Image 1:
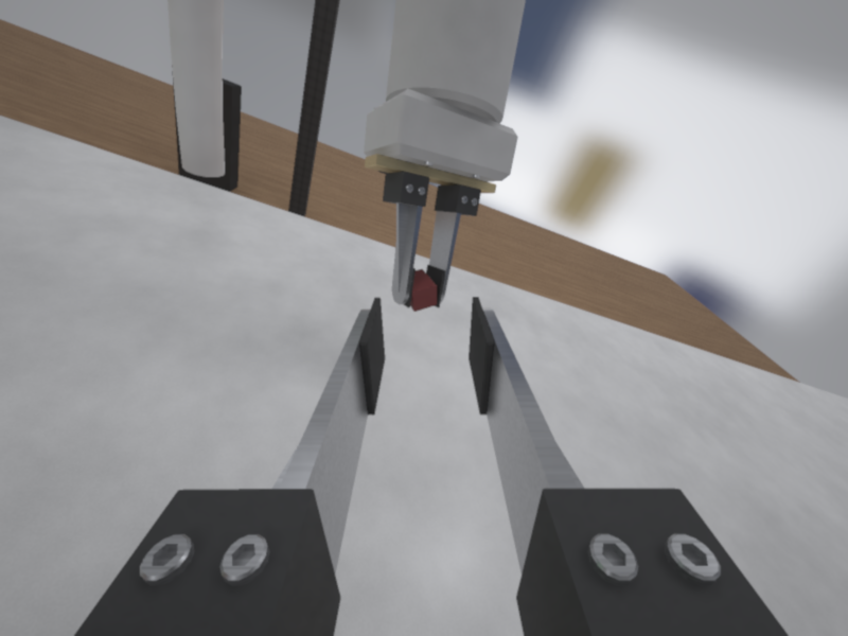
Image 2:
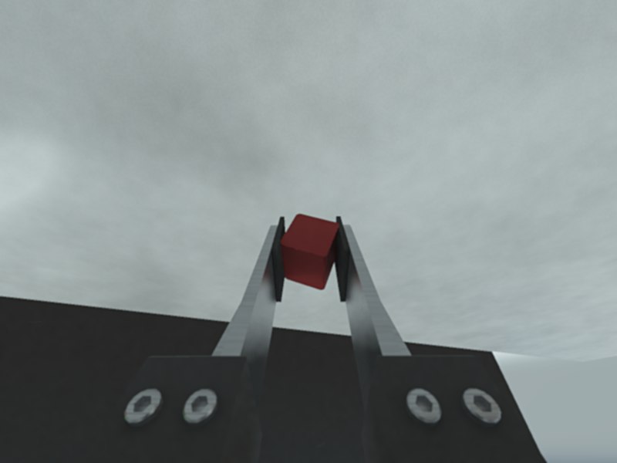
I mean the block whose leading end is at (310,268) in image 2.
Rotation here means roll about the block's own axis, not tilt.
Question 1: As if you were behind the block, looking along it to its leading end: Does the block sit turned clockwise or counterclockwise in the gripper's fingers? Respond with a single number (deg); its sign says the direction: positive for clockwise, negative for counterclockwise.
20

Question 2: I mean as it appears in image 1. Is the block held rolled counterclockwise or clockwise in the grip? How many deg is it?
20° counterclockwise

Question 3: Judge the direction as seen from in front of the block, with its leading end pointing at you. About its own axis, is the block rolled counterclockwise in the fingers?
Yes

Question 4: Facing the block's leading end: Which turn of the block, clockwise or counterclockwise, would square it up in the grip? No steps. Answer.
Clockwise
